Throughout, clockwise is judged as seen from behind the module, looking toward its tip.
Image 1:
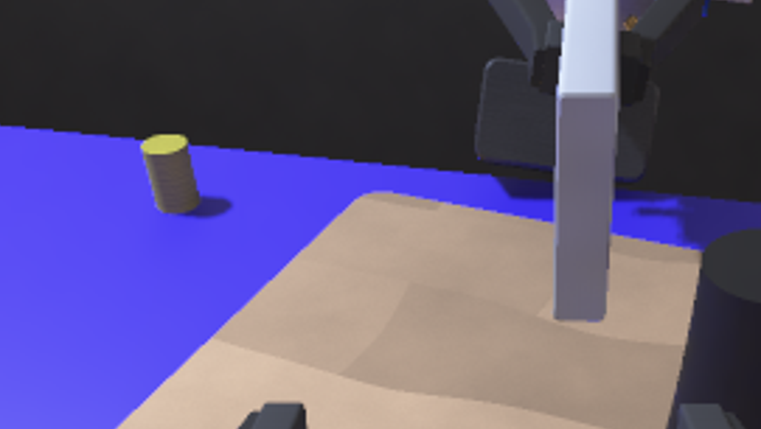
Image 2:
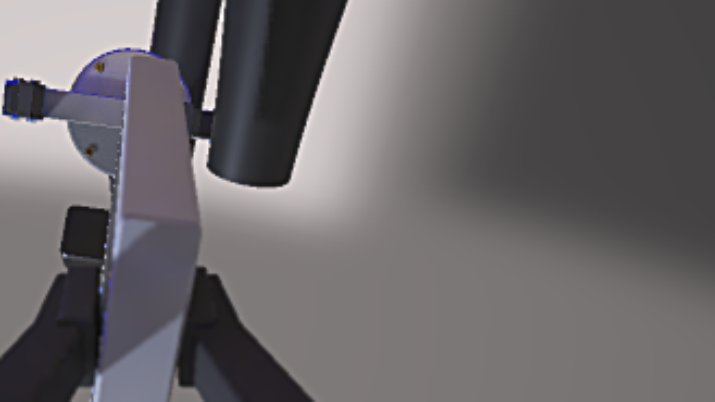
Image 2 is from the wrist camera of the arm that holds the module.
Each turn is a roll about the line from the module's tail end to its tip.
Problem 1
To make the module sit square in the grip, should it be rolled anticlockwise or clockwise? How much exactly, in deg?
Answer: 8° anticlockwise
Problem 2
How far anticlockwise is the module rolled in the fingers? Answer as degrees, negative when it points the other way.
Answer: -8
